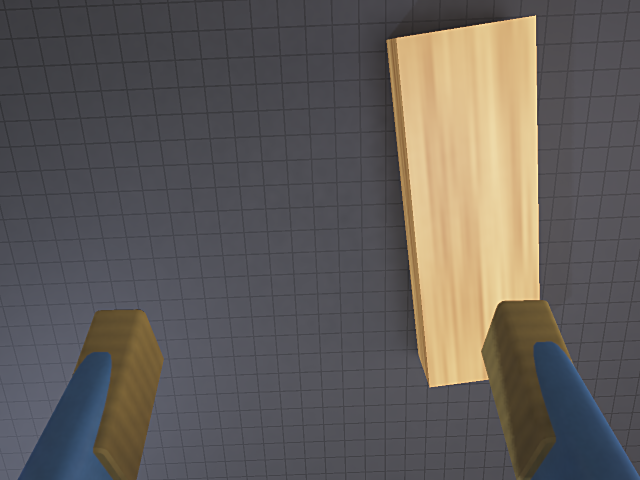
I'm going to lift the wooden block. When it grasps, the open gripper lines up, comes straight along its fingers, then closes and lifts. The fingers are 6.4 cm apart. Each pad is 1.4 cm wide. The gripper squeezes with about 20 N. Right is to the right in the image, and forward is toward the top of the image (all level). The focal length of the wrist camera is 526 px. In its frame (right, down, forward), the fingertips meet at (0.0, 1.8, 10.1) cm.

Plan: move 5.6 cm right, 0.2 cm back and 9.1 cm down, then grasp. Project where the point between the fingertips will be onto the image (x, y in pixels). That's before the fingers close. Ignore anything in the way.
(476, 209)

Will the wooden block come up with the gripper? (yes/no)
yes
